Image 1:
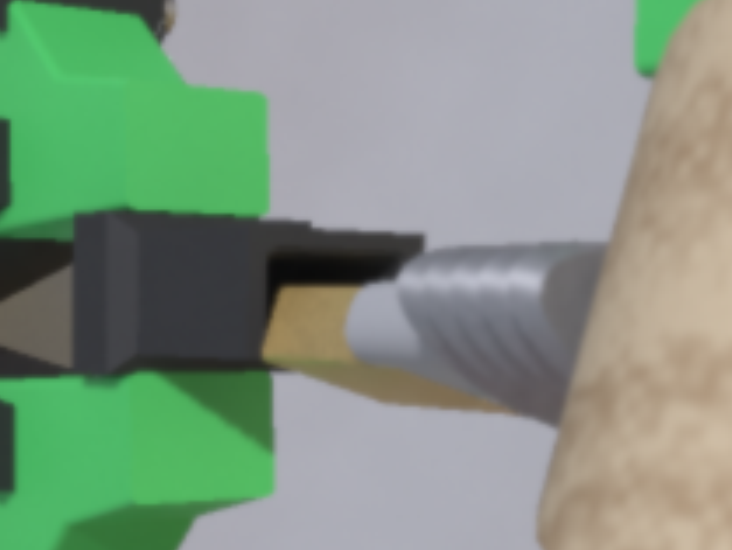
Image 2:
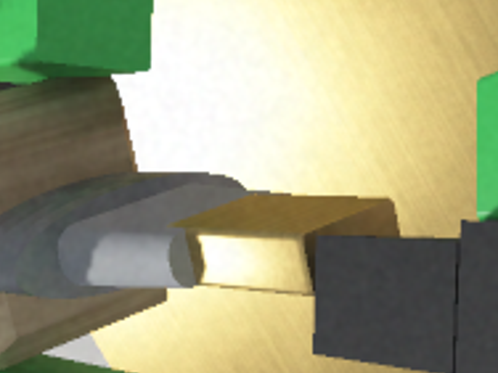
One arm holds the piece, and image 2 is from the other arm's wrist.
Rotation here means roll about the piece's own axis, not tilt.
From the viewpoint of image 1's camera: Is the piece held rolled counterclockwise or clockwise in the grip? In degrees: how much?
18 degrees clockwise
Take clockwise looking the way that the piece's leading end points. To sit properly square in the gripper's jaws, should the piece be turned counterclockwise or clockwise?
Counterclockwise
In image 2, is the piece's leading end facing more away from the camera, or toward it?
Toward
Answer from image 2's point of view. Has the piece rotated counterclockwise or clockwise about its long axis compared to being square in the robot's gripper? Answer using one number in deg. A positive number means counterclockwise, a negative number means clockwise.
18
